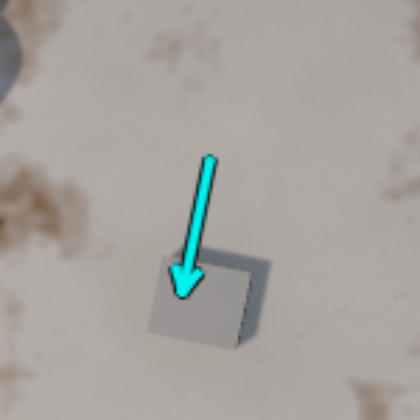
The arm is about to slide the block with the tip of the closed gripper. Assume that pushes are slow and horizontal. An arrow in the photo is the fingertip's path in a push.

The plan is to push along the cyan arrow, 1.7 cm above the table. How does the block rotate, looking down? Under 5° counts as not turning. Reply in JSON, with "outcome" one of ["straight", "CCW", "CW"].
{"outcome": "CCW"}
